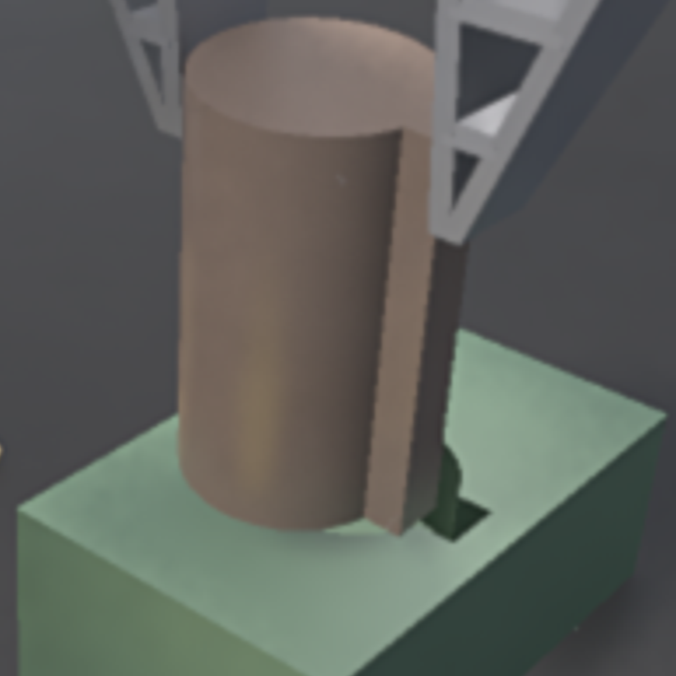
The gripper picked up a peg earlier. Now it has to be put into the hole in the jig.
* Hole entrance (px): (346, 465)
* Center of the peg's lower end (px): (292, 454)
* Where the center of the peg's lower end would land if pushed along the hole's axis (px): (288, 499)
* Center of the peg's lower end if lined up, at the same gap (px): (350, 421)

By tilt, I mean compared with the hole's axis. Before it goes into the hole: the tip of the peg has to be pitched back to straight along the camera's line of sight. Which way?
Toward the lens

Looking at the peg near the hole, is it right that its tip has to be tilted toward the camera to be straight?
Yes

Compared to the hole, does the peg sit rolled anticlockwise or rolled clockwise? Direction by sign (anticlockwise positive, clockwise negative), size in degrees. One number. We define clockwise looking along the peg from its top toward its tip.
0

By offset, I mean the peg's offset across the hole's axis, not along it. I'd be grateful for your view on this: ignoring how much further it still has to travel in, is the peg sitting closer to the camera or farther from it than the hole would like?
closer

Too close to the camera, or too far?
Too close.

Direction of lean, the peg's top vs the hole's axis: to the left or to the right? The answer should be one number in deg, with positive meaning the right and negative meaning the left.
-1
